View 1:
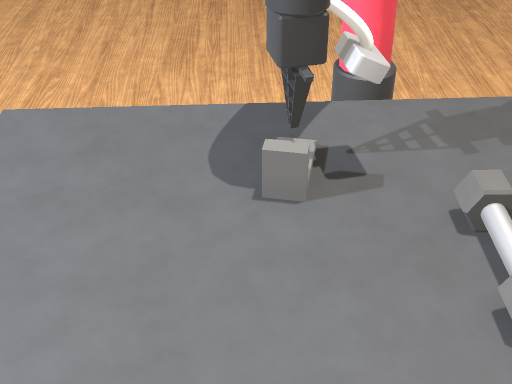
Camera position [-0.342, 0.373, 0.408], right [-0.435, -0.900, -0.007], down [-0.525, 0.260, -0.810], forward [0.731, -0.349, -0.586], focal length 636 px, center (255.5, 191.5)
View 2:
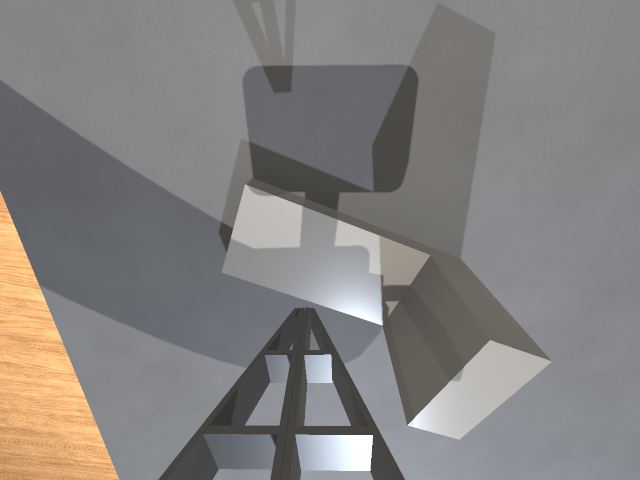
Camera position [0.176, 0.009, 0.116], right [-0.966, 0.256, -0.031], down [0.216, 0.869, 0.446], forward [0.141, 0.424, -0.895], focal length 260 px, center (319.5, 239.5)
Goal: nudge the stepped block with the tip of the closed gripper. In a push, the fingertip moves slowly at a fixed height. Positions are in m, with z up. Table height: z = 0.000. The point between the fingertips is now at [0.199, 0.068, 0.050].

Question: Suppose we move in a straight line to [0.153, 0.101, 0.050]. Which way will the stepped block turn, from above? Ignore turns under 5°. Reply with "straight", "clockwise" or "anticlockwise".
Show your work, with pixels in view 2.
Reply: The push goes from [305, 318] to [449, 362].
In view 2, it goes mostly right.
The center of mass is at [385, 296]. Projected to the push's height, it's at [402, 349].
The push's line passes through the center of mass.
Pushing right, through the center of mass, slides it with almost no turn.
Answer: straight

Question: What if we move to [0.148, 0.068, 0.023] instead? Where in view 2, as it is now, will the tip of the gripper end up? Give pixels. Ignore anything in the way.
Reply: [432, 249]

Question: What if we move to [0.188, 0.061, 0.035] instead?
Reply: [330, 273]

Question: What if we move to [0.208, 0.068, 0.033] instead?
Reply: [286, 293]

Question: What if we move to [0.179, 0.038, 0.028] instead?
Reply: [340, 203]

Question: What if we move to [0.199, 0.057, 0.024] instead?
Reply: [303, 255]

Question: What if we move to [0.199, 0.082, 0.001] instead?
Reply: [320, 272]
